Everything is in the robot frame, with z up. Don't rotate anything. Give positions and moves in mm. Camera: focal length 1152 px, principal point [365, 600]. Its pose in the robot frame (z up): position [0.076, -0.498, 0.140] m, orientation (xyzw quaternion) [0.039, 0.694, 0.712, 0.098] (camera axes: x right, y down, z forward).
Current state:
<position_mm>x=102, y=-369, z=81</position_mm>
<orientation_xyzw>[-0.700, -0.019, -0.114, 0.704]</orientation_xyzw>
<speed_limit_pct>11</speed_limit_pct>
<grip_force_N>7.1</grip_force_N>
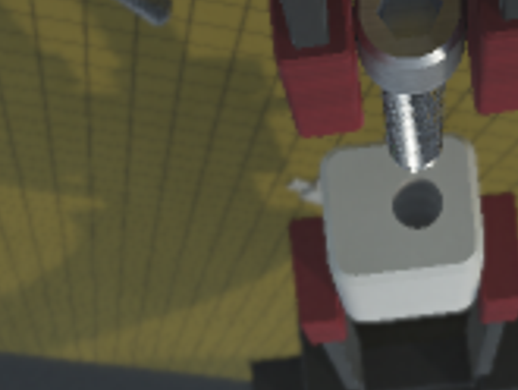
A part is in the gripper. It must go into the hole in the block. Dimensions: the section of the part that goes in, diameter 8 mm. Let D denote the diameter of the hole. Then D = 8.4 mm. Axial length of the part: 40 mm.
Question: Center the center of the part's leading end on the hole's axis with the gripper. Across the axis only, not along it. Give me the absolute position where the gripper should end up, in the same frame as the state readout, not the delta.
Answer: x=102, y=-369, z=81

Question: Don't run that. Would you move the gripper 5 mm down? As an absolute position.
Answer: x=102, y=-369, z=76
